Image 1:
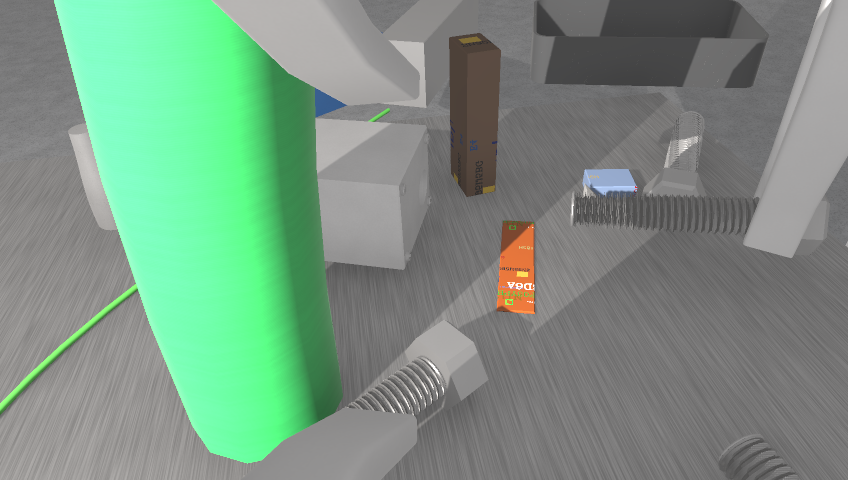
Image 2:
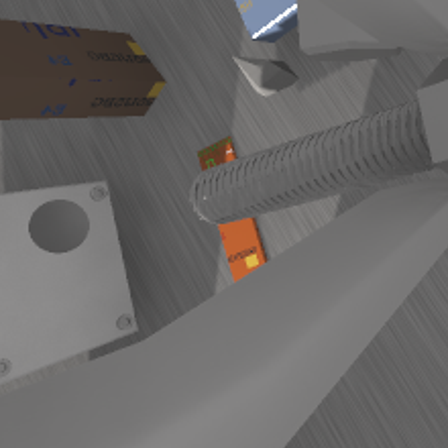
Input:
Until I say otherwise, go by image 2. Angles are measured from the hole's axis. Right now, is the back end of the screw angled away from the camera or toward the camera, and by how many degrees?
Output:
Toward the camera, 5 degrees
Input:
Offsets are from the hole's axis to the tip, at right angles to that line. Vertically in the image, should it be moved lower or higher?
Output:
Higher
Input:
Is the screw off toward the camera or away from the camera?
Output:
toward the camera
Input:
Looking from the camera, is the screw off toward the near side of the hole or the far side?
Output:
Near side
